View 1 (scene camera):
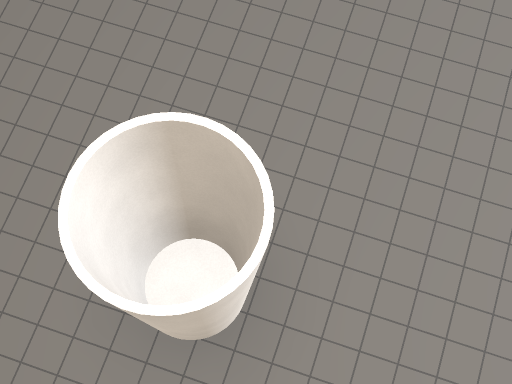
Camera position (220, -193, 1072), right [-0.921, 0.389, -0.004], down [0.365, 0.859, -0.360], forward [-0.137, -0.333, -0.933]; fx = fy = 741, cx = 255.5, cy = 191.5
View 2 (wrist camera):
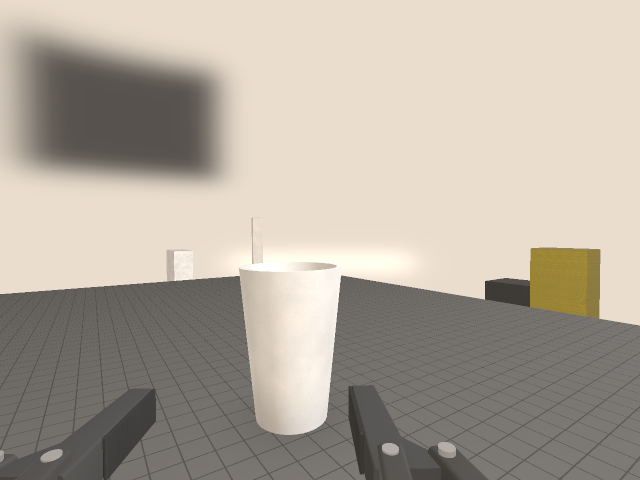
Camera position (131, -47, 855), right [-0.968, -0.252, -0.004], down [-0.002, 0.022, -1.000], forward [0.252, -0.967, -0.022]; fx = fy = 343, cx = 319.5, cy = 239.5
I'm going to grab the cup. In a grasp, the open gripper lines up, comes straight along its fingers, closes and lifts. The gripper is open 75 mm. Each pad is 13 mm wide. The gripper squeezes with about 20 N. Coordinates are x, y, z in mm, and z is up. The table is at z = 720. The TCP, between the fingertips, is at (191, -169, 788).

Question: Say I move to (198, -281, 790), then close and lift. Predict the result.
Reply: A finger hits the cup on the way in.

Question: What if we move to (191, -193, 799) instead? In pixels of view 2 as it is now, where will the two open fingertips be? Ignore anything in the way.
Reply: (193, 355) and (357, 353)

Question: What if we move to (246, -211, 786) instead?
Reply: (124, 358) and (261, 356)

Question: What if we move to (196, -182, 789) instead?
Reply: (167, 385) and (341, 382)

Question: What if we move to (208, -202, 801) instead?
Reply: (173, 342) and (325, 340)

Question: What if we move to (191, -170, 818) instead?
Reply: (157, 328) and (348, 326)
